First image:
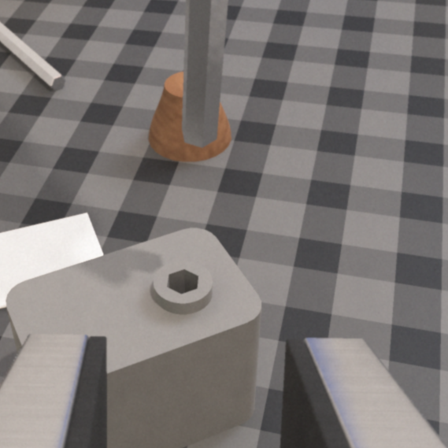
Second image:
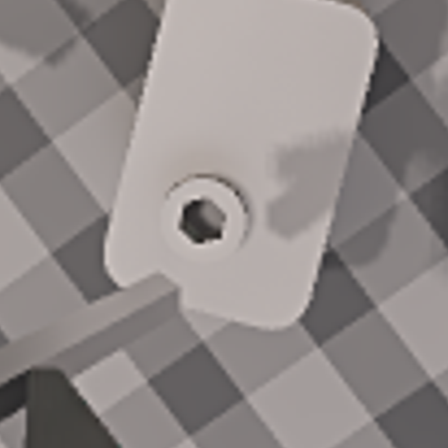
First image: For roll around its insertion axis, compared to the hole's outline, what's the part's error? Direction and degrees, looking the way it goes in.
Counterclockwise 14°

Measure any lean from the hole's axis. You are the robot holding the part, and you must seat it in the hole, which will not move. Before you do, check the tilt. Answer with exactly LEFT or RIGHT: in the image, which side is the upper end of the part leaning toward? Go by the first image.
RIGHT

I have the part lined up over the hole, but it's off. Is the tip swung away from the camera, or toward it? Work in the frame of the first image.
Away from the camera.

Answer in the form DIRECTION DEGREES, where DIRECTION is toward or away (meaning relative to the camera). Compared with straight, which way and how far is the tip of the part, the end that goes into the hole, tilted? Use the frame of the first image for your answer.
away 11

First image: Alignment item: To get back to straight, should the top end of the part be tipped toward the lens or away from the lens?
The top end should be tipped 11° away from the lens.

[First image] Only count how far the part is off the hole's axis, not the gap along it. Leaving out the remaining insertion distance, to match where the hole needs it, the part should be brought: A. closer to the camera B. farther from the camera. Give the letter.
B

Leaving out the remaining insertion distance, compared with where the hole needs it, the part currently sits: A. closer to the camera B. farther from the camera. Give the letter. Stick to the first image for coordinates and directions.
A

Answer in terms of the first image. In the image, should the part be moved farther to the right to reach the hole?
No

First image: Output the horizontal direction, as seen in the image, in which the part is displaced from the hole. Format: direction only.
right

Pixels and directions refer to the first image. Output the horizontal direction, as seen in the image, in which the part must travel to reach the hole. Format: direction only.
left
